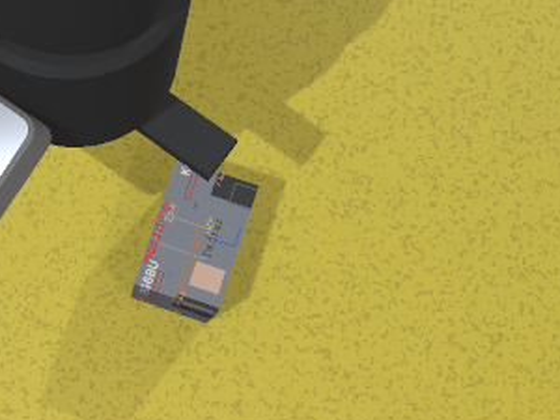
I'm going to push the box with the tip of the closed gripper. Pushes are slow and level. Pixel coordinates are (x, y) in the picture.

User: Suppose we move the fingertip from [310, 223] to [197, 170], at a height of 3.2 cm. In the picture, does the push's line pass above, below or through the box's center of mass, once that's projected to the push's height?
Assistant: Above it

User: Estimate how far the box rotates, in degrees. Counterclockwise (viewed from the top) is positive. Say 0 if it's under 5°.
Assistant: 43
